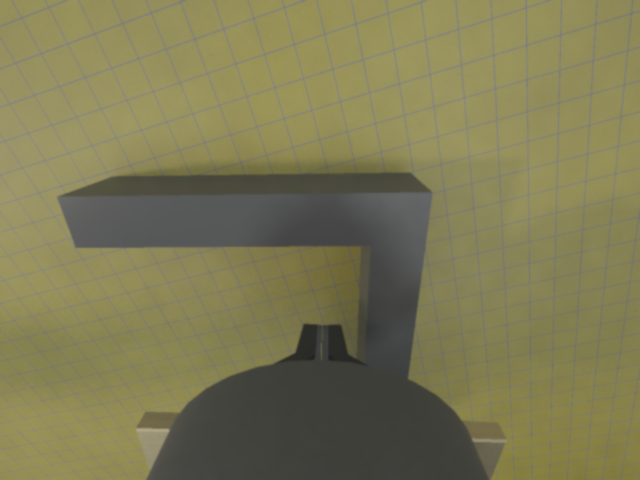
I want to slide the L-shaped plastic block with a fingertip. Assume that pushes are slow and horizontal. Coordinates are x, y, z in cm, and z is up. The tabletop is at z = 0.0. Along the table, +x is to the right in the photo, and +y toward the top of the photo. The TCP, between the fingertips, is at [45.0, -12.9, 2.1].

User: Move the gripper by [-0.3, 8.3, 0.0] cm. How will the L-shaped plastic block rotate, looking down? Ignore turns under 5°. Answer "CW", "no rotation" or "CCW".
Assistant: no rotation

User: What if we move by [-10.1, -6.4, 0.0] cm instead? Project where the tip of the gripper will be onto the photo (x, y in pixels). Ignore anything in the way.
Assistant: [128, 430]

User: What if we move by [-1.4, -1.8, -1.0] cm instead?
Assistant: [294, 351]

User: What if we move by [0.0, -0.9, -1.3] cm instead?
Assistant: [322, 332]

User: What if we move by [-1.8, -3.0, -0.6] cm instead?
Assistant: [286, 375]
